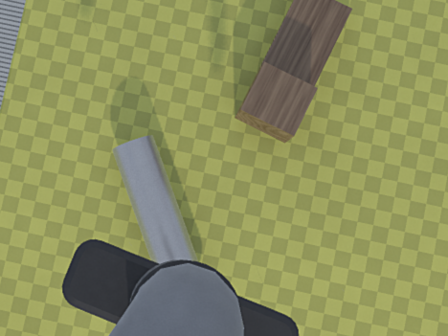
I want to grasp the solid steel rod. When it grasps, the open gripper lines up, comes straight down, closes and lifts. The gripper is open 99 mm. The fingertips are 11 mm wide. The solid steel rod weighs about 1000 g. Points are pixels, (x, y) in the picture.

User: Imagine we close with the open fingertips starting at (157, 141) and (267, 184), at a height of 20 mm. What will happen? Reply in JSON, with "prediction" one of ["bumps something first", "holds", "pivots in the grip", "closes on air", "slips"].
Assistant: {"prediction": "bumps something first"}
